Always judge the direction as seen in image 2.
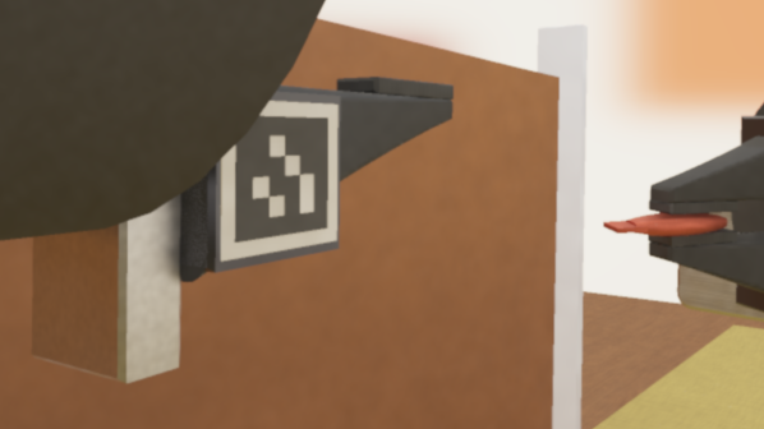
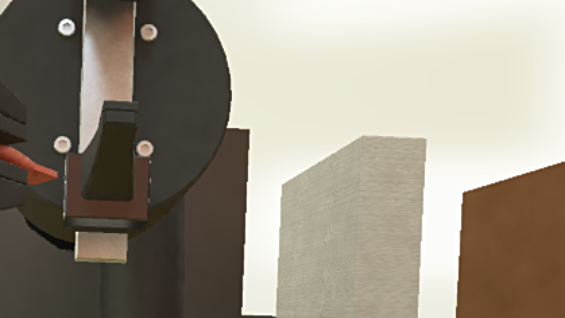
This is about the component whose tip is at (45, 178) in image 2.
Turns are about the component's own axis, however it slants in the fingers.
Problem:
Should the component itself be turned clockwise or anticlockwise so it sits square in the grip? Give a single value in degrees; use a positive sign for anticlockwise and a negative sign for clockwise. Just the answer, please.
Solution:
-7
